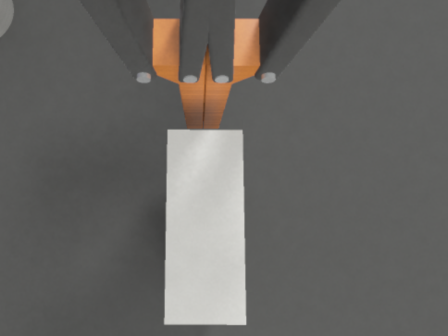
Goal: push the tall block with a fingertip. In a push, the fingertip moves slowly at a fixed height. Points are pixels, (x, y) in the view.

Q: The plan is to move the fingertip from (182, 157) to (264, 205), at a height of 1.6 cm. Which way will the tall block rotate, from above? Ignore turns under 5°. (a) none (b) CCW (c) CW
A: c
